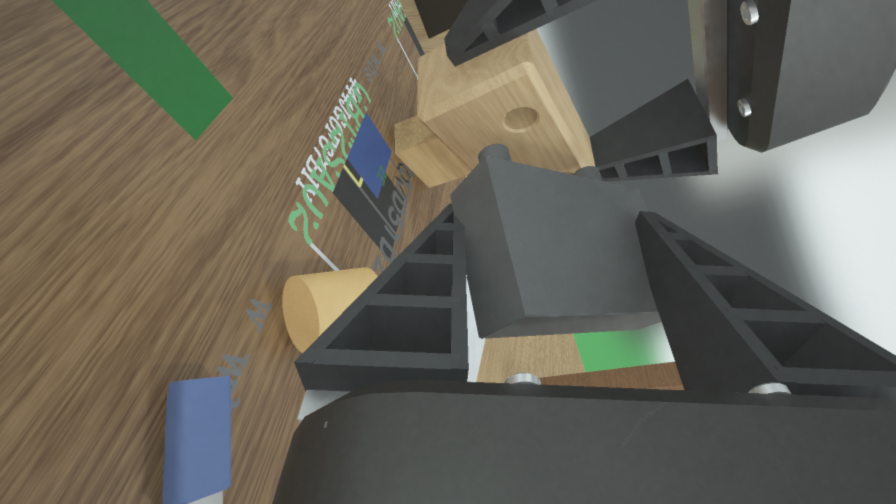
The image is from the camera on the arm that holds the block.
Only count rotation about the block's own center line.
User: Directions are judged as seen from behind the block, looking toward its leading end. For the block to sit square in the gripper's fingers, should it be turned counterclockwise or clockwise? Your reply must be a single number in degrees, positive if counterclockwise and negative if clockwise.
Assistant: 28
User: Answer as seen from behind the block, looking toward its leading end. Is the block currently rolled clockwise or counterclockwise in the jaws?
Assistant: clockwise
